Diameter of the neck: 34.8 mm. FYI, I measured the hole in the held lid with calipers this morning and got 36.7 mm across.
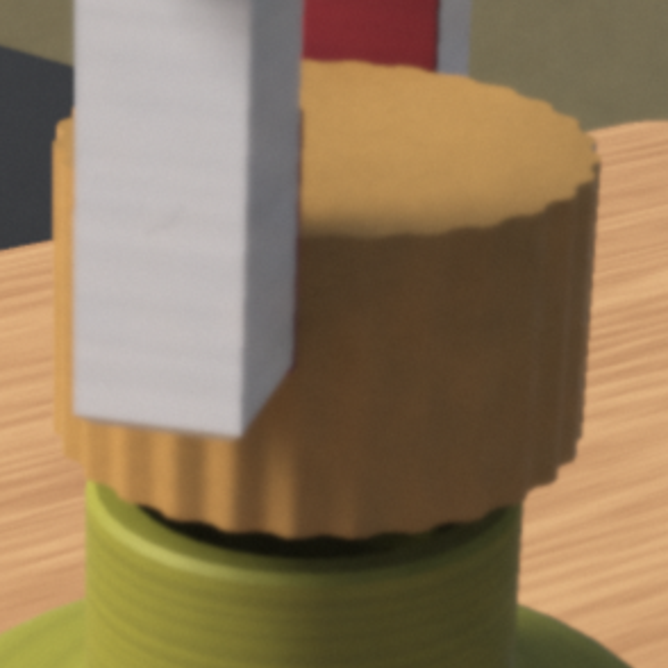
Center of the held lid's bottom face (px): (321, 419)
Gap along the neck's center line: 5.3 mm
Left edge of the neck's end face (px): (95, 473)
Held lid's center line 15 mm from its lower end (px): (327, 243)
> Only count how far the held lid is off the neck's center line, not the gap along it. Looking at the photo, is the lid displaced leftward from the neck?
No
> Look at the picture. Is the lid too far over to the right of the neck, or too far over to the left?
right
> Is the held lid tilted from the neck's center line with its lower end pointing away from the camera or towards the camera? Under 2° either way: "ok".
ok
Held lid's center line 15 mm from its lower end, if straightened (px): (327, 243)
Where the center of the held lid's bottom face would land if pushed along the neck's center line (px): (319, 479)
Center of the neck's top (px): (307, 477)
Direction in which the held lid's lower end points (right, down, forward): [-0.08, 0.94, 0.34]
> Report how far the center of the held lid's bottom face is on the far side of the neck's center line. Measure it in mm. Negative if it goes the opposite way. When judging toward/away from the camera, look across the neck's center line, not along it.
-0.4
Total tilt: 0°
